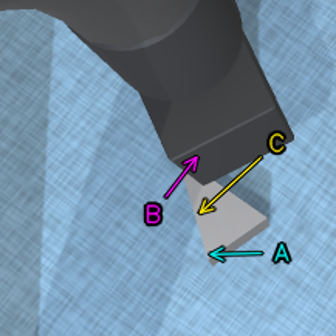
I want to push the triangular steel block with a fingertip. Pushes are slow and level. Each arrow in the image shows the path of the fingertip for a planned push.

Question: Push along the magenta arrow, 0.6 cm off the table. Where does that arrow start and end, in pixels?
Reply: From (166, 196) to (196, 157)

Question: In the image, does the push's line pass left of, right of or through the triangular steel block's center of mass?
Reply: Left of it

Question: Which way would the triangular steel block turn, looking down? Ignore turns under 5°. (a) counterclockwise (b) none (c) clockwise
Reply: c
